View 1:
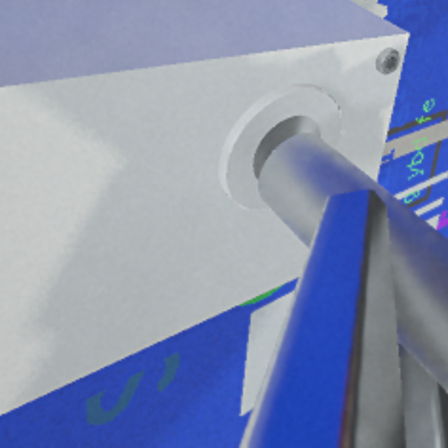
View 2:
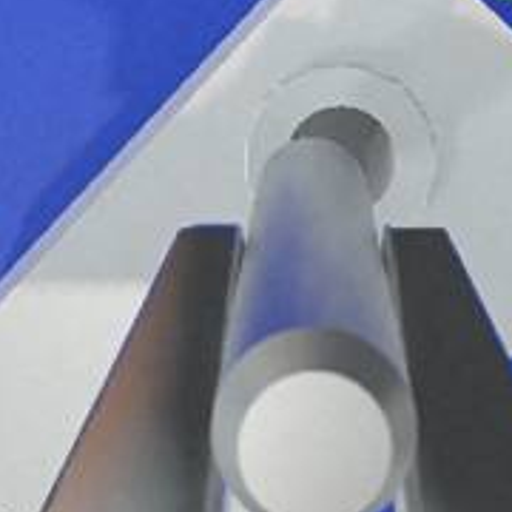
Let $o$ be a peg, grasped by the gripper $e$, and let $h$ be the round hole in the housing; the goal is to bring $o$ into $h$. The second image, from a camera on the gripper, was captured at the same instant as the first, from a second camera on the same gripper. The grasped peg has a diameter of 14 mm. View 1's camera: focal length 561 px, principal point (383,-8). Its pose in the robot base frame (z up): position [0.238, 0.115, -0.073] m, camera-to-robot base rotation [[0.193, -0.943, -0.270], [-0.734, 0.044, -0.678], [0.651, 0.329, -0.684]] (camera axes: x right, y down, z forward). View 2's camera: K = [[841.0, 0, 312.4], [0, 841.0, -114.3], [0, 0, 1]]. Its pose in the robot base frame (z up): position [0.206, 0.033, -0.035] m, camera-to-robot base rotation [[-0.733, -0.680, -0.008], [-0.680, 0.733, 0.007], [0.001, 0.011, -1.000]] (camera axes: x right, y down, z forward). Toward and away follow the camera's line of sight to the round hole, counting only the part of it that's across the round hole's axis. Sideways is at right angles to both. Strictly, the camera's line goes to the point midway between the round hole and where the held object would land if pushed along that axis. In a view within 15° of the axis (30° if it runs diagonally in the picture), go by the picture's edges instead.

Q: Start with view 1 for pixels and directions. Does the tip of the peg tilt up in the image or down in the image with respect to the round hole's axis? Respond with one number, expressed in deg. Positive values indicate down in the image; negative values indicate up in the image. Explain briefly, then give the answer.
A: Tip at (287,163)
30 mm back along its center line: (407,272)
If it were straight, that would be at (402,279)
The difference has a component of 8.7 px up in the image
At about 7.59 px/mm, that's 8.7 / 7.59 = 1.1 mm
Its back end leans asin(1.1 / 30) = 2° that way, so its tip points down in the image
Answer: 2

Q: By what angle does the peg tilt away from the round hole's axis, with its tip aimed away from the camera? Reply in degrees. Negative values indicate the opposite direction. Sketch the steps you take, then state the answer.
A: Tip at (287,163)
30 mm back along its center line: (407,272)
If it were straight, that would be at (402,279)
The difference has a component of 0.4 px away from the camera
At about 3.35 px/mm, that's 0.4 / 3.35 = 0.1 mm
Its back end leans asin(0.1 / 30) = 0° that way
Answer: 0

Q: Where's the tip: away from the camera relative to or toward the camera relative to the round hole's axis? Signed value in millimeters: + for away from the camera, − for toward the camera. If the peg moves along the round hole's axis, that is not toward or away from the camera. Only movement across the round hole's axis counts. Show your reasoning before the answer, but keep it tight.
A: View 1: tip at (287,163), round hole at (288,150)
View 2: tip at (311,188), round hole at (340,160)
Let g be the gap along the axis, d the offset away from view 1's camera, and s the offset downward in view 1
s ≈ 1.7 mm
In view 1 it looks 1.4 mm out along the axis: 0.75 g + 0.67 d - 0.01 s = 1.4
In view 2 it looks -4.0 mm across the axis (right is positive): 1.0 d - 0.1 s = -4.0
Solving: g = 5.3 mm, d = -3.8 mm
Answer: -3.8
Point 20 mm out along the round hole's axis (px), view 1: (353,214)
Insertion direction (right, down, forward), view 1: [-0.65, -0.33, 0.68]
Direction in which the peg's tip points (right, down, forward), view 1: [-0.68, -0.31, 0.67]
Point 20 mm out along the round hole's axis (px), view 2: (346,222)
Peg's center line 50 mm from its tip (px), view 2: (314,433)
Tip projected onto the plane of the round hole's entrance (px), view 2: (311,173)
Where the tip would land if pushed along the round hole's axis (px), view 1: (271,148)

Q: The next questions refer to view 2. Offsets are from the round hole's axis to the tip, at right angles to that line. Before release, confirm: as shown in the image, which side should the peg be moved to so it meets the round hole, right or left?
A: Right

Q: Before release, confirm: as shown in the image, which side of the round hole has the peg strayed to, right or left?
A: Left
